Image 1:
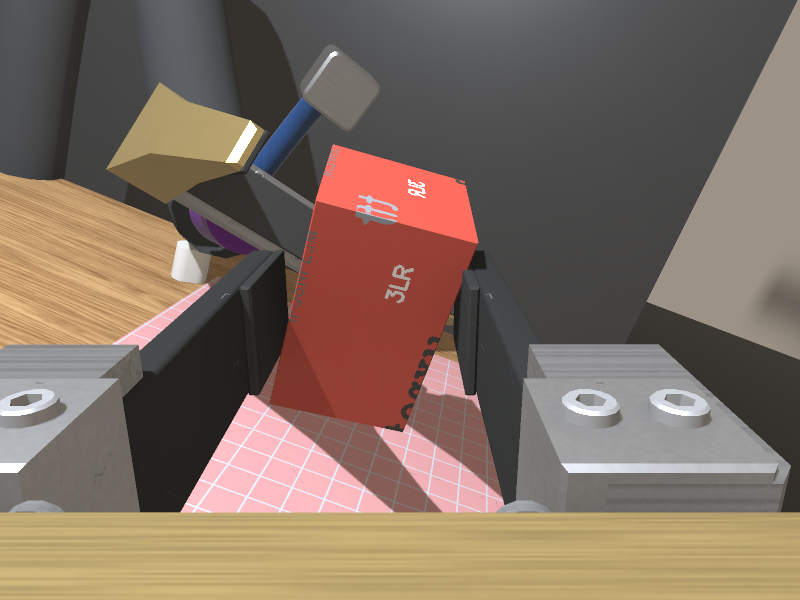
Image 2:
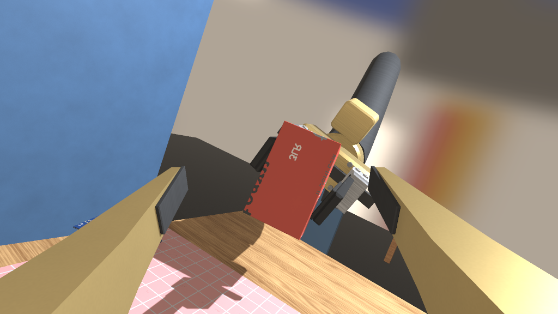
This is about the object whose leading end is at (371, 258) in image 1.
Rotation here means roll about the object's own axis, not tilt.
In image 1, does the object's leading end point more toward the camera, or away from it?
Away
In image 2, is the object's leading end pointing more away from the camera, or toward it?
Toward
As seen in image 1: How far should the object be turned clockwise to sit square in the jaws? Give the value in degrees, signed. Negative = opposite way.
-16
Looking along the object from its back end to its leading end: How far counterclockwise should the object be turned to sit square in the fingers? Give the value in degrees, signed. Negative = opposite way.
16
